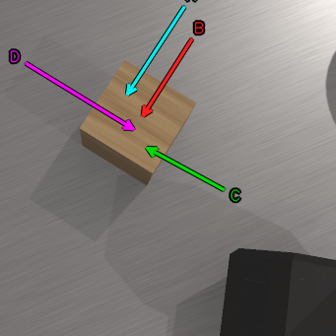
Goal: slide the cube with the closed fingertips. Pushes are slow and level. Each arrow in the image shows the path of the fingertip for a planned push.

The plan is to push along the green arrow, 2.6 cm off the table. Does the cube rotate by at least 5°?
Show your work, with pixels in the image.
The push goes from (223, 189) to (147, 148).
In the image, it goes mostly left.
The center of mass is at (136, 125). Projected to the push's height, it's at (137, 120).
The push's line passes below the center of mass.
Pushing left, below the center of mass, turns it clockwise.
Answer: Yes
